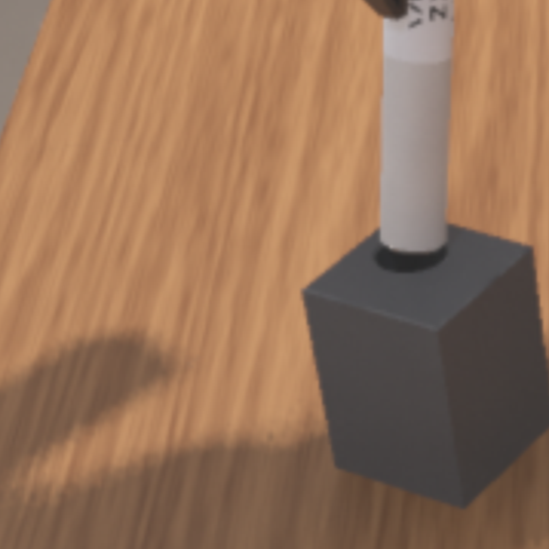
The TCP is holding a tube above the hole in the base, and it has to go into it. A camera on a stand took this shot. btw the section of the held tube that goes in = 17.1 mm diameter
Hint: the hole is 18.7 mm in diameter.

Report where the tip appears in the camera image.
(412, 241)

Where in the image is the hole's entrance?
(411, 252)

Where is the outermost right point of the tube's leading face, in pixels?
(442, 242)

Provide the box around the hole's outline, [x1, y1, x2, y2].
[375, 233, 446, 271]

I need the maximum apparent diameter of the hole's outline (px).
72 px

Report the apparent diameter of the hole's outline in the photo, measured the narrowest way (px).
37 px

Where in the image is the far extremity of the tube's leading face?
(410, 230)

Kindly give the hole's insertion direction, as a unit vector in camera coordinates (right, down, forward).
[0.03, 0.76, 0.65]

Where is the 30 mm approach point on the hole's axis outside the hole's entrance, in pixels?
(395, 151)

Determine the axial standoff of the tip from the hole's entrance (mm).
3.1 mm

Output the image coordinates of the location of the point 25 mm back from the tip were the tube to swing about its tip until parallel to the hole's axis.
(399, 157)

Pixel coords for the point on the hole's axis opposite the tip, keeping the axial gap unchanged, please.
(409, 242)

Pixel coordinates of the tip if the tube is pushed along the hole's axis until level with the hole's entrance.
(414, 251)

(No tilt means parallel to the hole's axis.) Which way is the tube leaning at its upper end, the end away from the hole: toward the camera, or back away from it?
Back away from it

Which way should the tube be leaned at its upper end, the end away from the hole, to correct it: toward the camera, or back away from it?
Toward the camera

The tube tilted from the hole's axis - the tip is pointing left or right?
Left

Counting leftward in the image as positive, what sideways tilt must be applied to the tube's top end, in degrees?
9.7°
